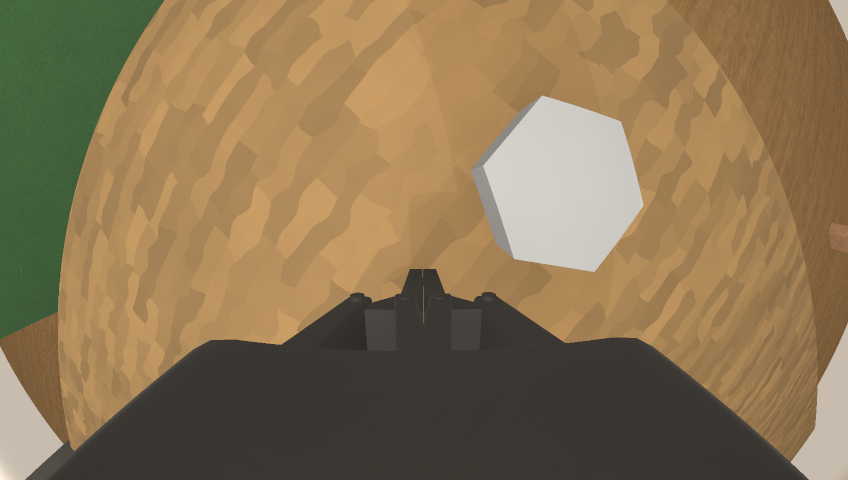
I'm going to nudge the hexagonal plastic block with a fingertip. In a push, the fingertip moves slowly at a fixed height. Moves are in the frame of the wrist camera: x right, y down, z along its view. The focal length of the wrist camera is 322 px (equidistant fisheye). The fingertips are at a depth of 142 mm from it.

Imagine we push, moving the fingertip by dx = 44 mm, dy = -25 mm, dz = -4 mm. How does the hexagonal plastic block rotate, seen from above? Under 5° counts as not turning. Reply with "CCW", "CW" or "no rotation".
CCW

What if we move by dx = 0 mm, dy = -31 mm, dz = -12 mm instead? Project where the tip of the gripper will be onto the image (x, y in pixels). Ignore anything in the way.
(422, 221)
